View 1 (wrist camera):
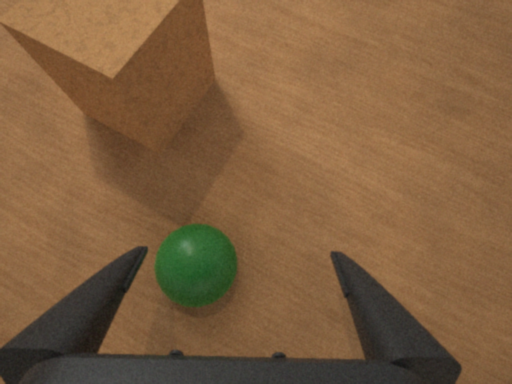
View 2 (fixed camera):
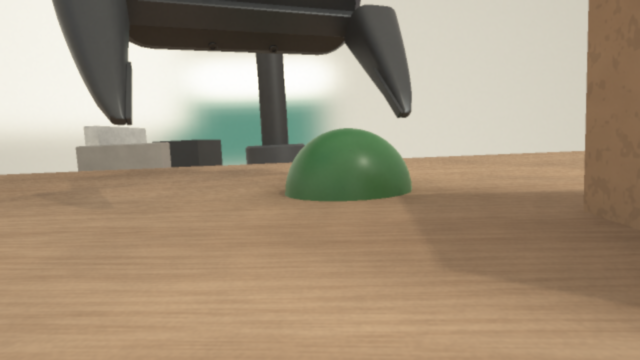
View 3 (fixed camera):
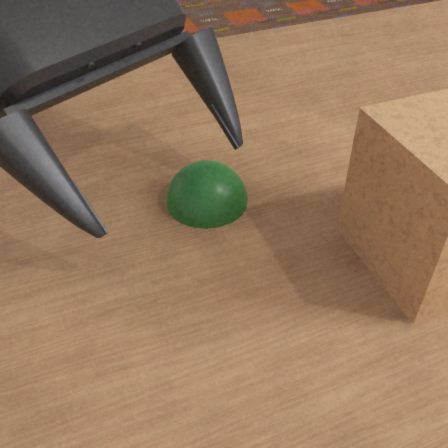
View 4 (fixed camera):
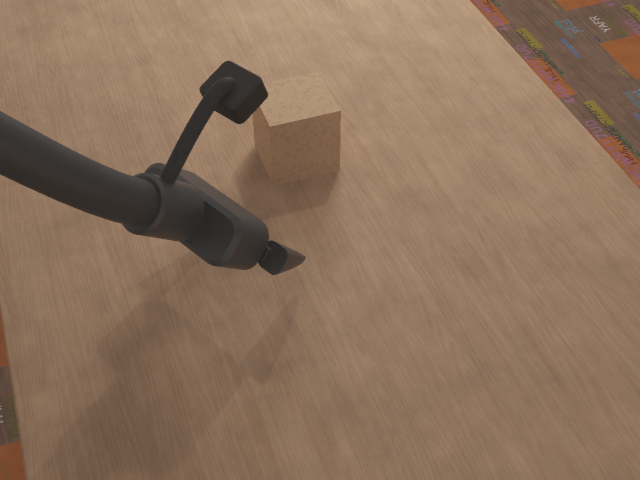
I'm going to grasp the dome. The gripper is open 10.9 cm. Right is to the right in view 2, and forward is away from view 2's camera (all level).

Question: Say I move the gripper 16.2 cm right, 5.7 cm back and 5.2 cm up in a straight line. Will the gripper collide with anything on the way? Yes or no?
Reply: Yes
